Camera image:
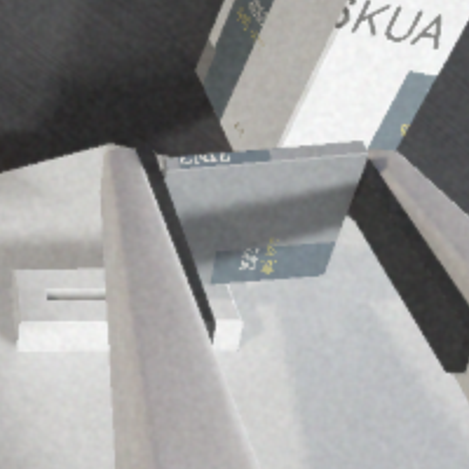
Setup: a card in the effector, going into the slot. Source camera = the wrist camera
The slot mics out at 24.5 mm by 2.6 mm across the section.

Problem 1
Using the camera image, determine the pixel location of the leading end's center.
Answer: [237, 276]
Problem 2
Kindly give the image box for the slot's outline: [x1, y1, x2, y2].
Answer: [45, 287, 204, 300]
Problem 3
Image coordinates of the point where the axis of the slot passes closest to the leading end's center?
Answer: [130, 243]
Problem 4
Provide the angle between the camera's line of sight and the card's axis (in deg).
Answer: 28°
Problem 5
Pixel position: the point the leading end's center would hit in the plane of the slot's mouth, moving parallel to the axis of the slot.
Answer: [226, 328]
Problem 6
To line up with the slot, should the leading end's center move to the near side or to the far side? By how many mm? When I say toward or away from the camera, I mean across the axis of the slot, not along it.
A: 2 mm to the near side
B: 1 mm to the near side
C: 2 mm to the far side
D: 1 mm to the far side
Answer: C
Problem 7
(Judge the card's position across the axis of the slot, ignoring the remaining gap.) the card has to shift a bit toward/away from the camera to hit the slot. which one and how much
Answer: away, 2 mm
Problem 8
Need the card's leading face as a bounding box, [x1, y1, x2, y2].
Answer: [152, 263, 323, 289]
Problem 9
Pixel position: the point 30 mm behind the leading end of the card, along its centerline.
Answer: [262, 164]
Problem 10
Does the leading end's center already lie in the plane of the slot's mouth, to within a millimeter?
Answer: no
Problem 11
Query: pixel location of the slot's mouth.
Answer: [124, 293]
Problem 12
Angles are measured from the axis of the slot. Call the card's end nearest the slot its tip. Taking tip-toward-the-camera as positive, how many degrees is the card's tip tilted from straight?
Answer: -22 degrees
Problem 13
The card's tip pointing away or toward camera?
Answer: away
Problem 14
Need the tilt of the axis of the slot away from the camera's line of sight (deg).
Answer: 47°
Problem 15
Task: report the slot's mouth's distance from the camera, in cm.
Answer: 16.7 cm
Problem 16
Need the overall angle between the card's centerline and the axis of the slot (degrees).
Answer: 22°
